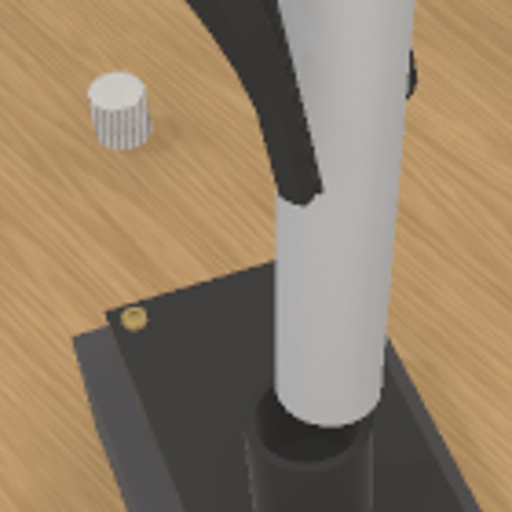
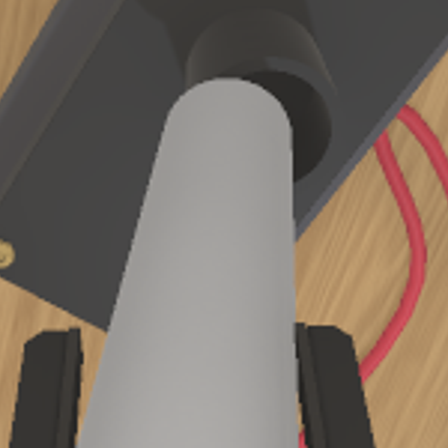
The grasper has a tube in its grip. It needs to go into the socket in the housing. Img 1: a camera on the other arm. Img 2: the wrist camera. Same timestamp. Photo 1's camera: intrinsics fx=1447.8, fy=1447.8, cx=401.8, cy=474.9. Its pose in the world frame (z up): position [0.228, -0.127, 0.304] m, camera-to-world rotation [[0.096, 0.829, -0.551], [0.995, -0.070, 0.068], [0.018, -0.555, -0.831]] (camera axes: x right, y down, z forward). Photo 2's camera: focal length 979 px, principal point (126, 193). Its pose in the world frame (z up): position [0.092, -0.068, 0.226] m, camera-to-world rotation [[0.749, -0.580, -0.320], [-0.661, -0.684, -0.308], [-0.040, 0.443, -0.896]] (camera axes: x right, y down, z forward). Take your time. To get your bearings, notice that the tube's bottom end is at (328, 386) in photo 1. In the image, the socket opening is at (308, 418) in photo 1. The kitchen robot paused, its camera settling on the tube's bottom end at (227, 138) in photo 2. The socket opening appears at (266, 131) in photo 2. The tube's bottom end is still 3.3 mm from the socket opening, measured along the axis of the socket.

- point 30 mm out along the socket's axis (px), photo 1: (301, 316)
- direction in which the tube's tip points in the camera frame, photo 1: [-0.07, 0.62, 0.78]
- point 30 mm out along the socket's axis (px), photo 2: (286, 218)
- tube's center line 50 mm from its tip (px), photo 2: (205, 314)
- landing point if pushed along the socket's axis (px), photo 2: (226, 130)
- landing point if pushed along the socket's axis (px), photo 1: (329, 396)

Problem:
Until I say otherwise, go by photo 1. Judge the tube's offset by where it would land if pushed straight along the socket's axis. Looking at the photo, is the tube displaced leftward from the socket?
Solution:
No

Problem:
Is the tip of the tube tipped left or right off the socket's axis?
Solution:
left

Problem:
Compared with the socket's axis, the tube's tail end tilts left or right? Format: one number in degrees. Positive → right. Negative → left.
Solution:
+3

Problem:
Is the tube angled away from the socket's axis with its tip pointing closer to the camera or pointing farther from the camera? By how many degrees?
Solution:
closer, 5 deg

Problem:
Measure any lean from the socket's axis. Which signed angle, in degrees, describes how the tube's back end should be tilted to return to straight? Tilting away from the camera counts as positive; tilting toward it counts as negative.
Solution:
-5°

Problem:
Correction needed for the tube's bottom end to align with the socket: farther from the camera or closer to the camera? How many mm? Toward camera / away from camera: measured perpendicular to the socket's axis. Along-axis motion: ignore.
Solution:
closer, 4.9 mm

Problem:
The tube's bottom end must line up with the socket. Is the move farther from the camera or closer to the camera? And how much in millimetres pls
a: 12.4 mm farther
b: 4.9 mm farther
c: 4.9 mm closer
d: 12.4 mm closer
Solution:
c

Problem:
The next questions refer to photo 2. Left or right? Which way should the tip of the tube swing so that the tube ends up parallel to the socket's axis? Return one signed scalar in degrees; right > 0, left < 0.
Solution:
-6

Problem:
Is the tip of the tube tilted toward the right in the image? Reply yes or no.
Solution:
yes
